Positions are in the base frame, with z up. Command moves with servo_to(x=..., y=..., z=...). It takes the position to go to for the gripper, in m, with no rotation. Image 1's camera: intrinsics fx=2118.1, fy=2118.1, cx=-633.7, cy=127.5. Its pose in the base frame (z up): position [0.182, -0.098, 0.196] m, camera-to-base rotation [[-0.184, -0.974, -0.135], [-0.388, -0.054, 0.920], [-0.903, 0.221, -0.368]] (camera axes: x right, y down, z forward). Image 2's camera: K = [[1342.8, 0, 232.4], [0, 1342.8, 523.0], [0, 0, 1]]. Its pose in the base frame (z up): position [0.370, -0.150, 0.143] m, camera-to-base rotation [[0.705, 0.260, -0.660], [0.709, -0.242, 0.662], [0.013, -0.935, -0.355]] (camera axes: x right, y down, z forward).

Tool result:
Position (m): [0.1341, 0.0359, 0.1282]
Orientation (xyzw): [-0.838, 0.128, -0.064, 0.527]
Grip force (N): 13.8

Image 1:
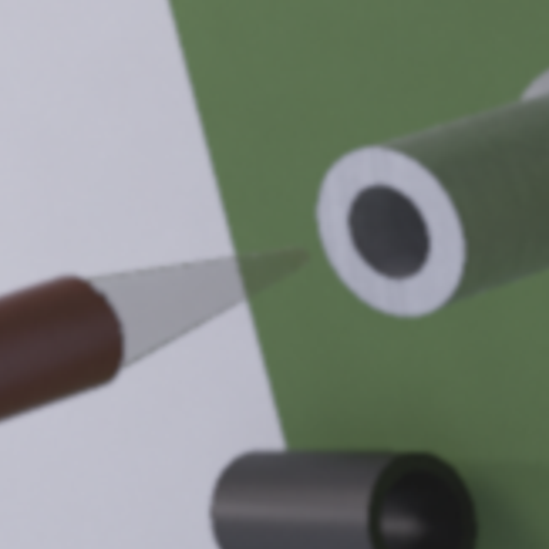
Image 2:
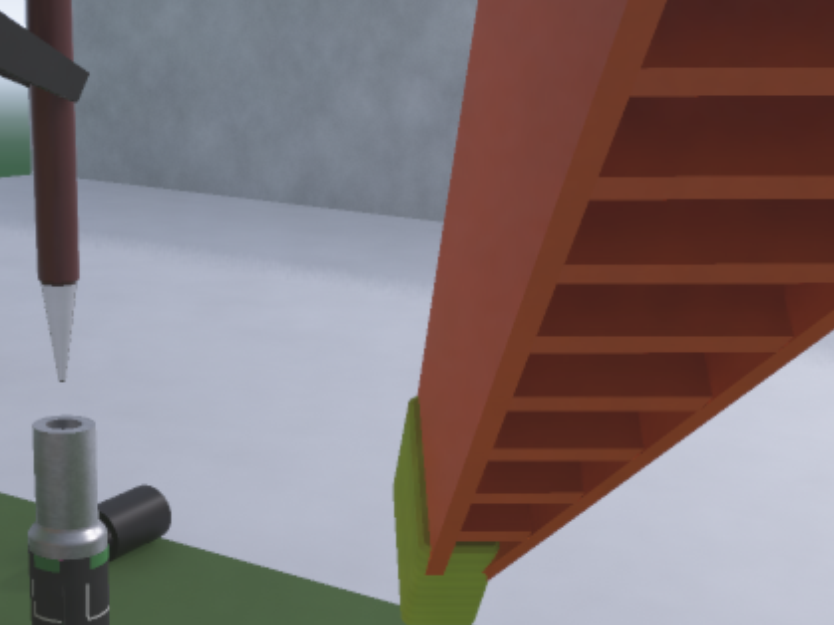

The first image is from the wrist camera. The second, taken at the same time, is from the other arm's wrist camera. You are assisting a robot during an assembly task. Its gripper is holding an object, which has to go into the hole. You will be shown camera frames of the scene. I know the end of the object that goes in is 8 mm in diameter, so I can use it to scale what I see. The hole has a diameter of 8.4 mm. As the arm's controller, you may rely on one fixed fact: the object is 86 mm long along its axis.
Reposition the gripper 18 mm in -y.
servo_to(x=0.1341, y=0.0179, z=0.1282)
